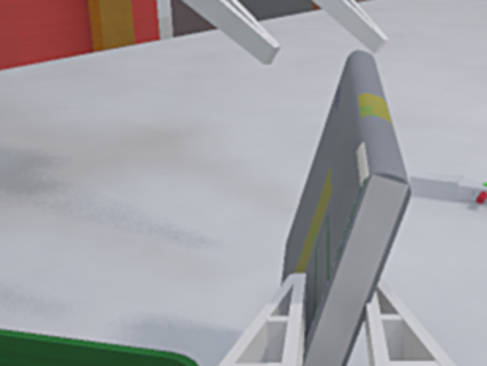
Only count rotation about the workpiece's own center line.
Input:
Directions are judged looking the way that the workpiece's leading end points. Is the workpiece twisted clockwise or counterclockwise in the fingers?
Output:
clockwise
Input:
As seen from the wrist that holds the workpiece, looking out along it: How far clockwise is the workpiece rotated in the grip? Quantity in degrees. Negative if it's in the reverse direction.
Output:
18.7
